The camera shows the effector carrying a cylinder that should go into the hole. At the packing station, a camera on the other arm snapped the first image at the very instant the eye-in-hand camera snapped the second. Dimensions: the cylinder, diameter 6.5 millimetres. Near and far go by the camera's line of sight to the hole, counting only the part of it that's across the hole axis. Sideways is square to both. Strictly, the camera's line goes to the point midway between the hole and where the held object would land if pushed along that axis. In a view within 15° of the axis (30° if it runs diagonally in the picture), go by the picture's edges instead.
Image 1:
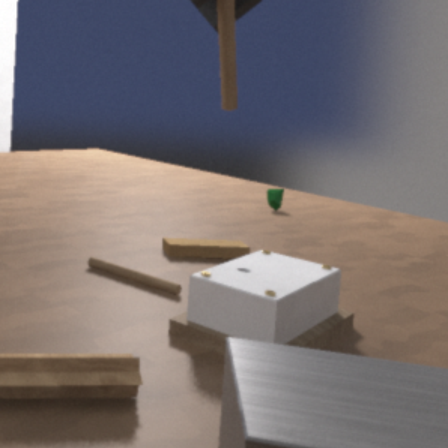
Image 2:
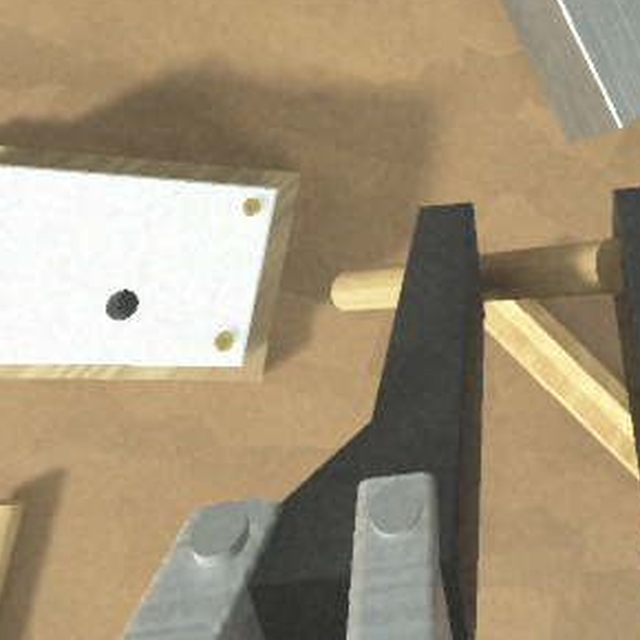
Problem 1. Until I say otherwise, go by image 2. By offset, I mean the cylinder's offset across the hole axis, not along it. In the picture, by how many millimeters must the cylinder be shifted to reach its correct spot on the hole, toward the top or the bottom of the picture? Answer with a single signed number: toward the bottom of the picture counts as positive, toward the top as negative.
+6 mm

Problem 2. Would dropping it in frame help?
Yes

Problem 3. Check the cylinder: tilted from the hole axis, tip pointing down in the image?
yes

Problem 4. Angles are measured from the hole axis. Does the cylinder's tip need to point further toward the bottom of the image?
No

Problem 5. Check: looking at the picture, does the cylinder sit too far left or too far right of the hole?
Too far right

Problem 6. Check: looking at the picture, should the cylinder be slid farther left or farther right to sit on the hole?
Farther left

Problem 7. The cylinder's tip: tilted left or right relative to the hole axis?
left

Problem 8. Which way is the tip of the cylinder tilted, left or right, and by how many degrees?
Left, 24 degrees
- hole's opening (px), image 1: (244, 270)
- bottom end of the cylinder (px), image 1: (229, 107)
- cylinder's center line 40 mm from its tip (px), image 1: (226, 19)
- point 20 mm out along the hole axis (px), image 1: (247, 231)
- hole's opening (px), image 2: (122, 305)
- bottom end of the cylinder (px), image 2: (348, 290)
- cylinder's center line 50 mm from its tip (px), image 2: (538, 272)
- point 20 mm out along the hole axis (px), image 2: (109, 310)
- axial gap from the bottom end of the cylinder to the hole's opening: 83 mm
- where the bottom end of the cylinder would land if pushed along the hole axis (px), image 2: (316, 275)
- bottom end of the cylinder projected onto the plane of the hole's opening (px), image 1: (216, 293)

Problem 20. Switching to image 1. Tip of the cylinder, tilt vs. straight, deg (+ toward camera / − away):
-24°

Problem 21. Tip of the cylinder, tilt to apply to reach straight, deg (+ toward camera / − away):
24°
